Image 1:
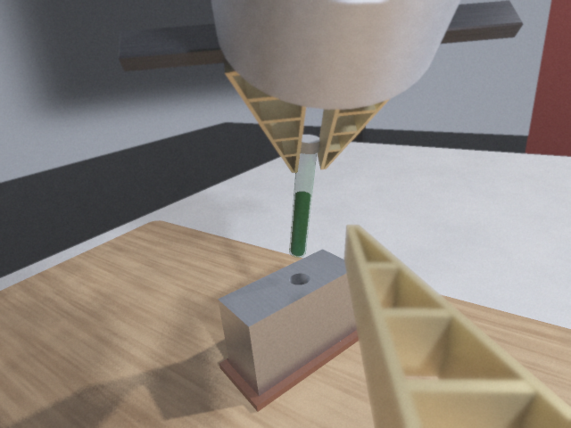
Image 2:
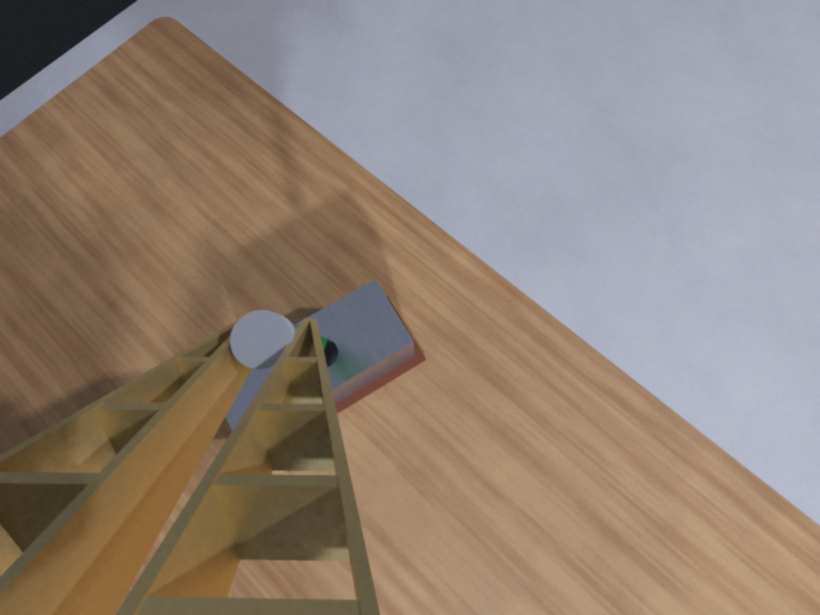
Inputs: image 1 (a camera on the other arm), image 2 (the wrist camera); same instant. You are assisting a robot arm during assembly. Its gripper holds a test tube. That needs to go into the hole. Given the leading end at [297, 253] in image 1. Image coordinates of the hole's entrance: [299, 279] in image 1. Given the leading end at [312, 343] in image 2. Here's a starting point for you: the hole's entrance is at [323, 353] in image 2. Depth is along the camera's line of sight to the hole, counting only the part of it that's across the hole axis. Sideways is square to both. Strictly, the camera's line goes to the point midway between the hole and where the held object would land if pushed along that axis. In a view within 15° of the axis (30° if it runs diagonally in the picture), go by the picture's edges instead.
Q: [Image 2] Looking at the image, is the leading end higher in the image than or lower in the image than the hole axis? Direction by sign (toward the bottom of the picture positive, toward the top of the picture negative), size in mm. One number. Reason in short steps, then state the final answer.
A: Leading end at [312, 343], hole at [323, 353]
Gap along the axis ≈ 16.5 mm
Pushed straight in, it lands at [323, 350]
Its miss has a component of 2.8 px toward the top of the picture
Scale that way ≈ 2.48 px/mm
Offset = 2.8 / 2.48 = 1.1 mm
So: -1.1

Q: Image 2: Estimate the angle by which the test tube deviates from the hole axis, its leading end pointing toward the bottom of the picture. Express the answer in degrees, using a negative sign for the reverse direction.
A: -4

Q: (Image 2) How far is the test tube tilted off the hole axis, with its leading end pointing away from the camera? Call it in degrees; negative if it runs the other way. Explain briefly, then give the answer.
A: If it were straight, the test tube would be seen about 18° from end-on
It's seen about 8° from end-on
Its back end leans 18 - 8 = 10° nearer to the camera, so its leading end points further from the camera
So: 10
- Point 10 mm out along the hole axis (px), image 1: [298, 264]
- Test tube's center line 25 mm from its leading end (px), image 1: [300, 216]
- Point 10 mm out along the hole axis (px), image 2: [317, 349]
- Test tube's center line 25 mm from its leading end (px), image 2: [300, 342]
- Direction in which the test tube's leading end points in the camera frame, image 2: [-0.10, 0.10, 0.99]
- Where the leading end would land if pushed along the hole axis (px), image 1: [299, 277]
